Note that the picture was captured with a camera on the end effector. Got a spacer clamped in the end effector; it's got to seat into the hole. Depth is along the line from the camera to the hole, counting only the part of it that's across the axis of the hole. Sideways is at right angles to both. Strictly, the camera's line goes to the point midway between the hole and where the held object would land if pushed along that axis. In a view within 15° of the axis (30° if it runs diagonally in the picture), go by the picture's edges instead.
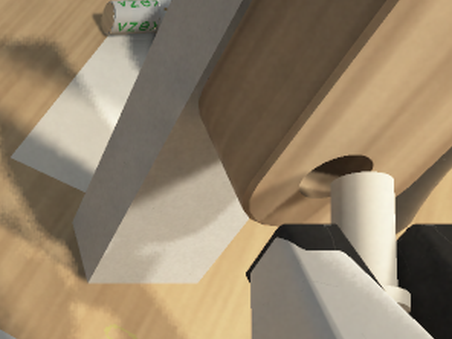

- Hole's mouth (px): [335, 177]
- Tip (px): [361, 183]
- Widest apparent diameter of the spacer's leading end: 64 px
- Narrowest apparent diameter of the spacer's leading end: 21 px
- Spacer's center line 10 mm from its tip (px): [362, 249]
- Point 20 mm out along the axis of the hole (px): [402, 291]
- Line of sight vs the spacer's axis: 65°
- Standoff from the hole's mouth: 3 mm
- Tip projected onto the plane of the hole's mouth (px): [350, 165]
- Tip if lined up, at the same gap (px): [345, 194]

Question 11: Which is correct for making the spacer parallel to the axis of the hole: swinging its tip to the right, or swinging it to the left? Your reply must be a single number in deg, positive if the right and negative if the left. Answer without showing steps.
-21

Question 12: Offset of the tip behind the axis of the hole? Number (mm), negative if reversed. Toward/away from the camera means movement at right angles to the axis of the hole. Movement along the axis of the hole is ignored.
-1

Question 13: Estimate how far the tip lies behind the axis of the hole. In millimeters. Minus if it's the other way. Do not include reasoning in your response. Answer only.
-1

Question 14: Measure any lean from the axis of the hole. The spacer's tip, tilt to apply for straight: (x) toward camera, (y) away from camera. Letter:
y

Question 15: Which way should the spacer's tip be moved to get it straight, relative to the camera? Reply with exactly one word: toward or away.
away
